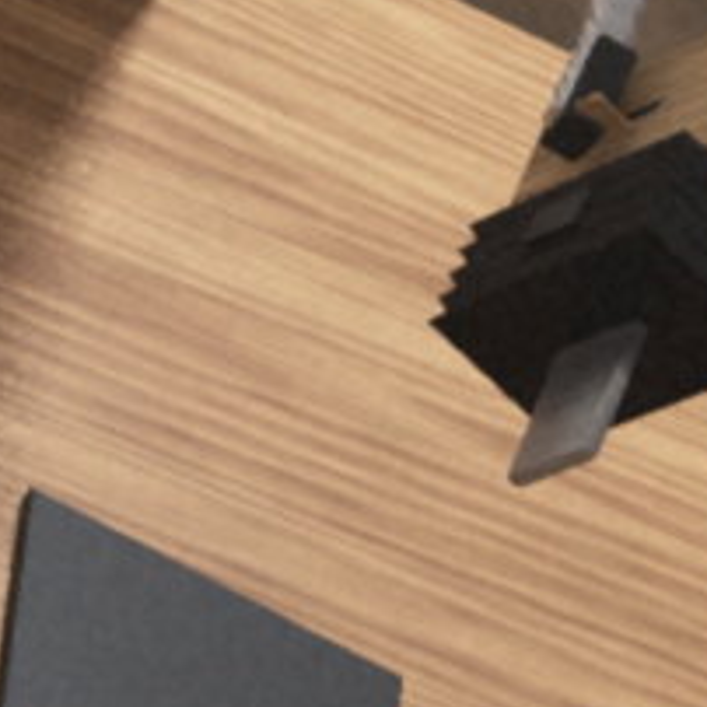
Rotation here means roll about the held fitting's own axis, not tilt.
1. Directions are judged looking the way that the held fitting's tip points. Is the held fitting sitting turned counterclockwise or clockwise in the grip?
Counterclockwise
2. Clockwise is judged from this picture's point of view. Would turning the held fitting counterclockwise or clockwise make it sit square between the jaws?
Counterclockwise
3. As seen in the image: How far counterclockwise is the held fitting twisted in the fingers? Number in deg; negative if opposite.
-20
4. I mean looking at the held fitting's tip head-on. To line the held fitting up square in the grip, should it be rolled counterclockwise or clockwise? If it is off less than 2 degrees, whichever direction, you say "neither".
Counterclockwise
